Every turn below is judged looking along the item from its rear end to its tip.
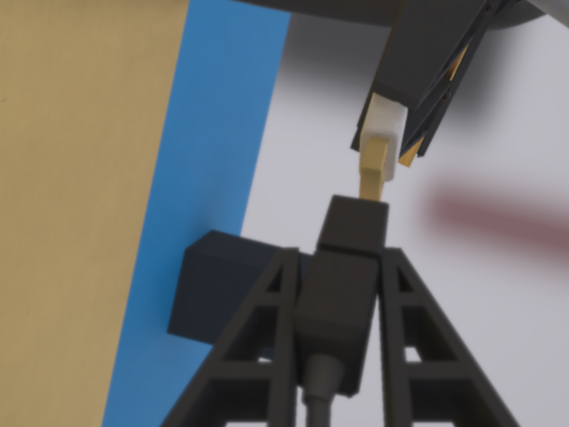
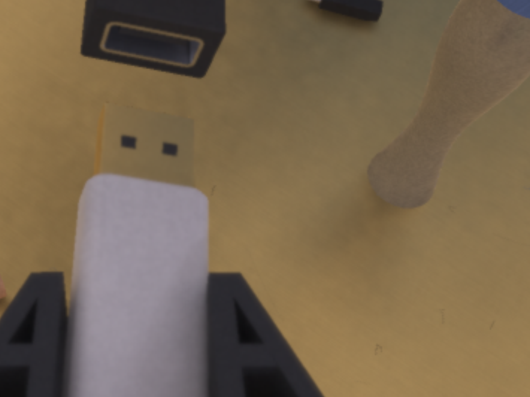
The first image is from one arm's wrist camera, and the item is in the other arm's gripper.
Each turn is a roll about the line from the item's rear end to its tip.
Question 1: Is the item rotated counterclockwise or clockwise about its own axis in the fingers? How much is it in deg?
clockwise, 14 degrees
